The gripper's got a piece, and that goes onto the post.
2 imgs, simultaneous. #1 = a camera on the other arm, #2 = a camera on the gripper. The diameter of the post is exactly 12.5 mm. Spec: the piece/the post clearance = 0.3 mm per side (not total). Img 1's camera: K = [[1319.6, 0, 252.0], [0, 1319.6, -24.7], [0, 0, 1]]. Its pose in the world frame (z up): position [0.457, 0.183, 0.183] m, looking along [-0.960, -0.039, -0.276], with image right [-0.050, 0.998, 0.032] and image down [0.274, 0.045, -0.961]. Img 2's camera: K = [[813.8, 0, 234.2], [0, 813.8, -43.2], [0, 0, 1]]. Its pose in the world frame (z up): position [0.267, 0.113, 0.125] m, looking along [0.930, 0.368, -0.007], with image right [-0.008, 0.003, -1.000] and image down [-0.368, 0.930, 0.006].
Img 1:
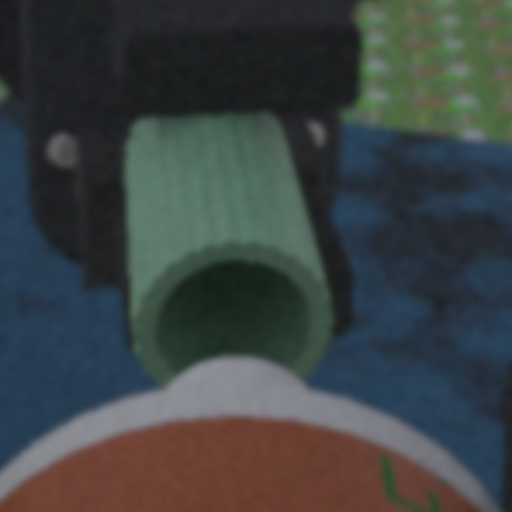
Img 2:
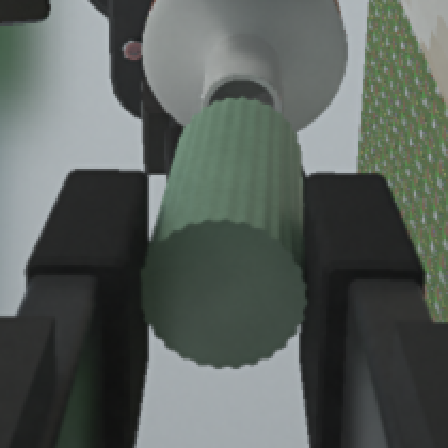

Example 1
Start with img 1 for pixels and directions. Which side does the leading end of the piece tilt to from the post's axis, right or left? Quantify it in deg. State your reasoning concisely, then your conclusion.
Leading end at (233, 327)
30 mm back along its center line: (206, 157)
If it were straight, that would be at (235, 165)
The difference has a component of 29.1 px left
At about 9.54 px/mm, that's 29.1 / 9.54 = 3.1 mm
Its rear end leans asin(3.1 / 30) = 6° that way, so its leading end points right
=> right, 6°

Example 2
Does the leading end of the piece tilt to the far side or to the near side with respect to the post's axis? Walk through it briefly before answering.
Leading end at (233, 327)
30 mm back along its center line: (206, 157)
If it were straight, that would be at (235, 165)
The difference has a component of 8.4 px to the near side
At about 8.63 px/mm, that's 8.4 / 8.63 = 1.0 mm
Its rear end leans asin(1.0 / 30) = 2° that way, so its leading end points to the far side
=> far side

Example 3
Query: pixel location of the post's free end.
(236, 427)

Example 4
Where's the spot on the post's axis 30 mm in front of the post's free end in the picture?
(238, 227)

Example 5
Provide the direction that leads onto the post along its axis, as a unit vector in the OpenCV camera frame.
[0.01, 0.32, -0.95]

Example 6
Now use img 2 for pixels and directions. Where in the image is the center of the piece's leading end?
(239, 155)

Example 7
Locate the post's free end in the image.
(241, 110)

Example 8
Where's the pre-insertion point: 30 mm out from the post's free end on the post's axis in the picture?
(235, 237)

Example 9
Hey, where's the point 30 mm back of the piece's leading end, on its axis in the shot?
(222, 291)

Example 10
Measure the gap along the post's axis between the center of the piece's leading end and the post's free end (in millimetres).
13.0 mm

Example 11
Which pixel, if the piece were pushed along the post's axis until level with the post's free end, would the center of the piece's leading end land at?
(241, 108)

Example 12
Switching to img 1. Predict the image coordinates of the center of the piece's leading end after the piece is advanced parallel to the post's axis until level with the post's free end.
(232, 427)
